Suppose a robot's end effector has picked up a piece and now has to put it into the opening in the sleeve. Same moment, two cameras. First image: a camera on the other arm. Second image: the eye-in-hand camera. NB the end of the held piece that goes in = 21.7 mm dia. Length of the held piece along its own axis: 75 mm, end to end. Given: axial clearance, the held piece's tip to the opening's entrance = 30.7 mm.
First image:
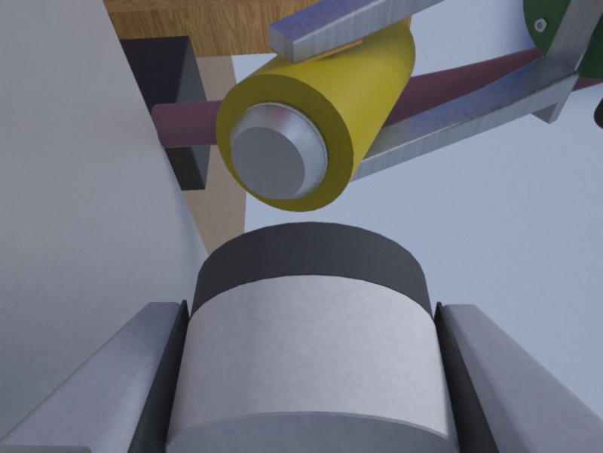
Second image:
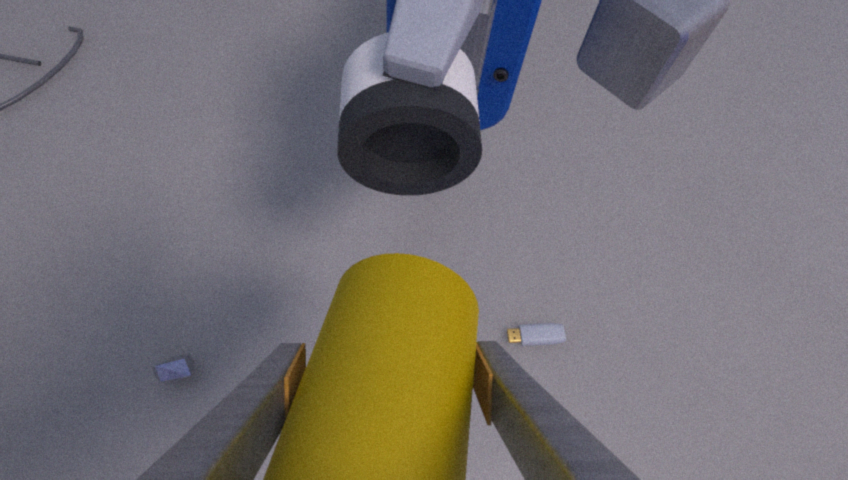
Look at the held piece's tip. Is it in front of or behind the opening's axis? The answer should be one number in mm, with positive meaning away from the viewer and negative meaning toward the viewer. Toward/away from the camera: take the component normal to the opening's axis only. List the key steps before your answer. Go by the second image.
The second image: tip at (411,284), opening at (410,156)
The first image: tip at (267,164), opening at (310,295)
Let g be the gap along the axis, d the offset away from the second image's camera, and s the offset to the right in the second image
s ≈ -0.1 mm
In the second image it looks 29.6 mm out along the axis: 0.8 g + 0.61 d = 29.6
In the first image it looks -8.6 mm across the axis (right is positive): -1.0 d + 0.06 s = -8.6
Solving: g = 30.4 mm, d = 8.6 mm
Answer: 8.6
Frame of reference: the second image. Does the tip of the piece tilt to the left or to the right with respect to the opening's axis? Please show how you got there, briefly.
Tip at (411,284)
30 mm back along its center line: (386,396)
If it were straight, that would be at (414,419)
The difference has a component of 26.2 px to the left
At about 5.06 px/mm, that's 26.2 / 5.06 = 5.2 mm
Its rear end leans asin(5.2 / 30) = 10° that way, so its tip points to the right
Answer: Right
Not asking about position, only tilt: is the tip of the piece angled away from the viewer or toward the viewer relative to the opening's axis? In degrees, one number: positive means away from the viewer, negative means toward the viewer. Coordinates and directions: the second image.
22
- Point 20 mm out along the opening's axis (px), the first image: (310,204)
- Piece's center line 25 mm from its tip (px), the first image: (310,116)
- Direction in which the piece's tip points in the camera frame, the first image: [-0.38, 0.57, -0.73]
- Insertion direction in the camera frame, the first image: [-0.02, 0.76, -0.65]
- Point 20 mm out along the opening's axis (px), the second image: (411,226)
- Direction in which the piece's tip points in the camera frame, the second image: [0.14, -0.64, 0.75]
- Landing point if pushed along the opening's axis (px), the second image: (410,176)
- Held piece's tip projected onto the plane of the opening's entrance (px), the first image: (255,294)
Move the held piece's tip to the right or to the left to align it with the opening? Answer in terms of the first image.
Right
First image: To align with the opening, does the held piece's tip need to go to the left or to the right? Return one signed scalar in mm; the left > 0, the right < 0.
-8.7
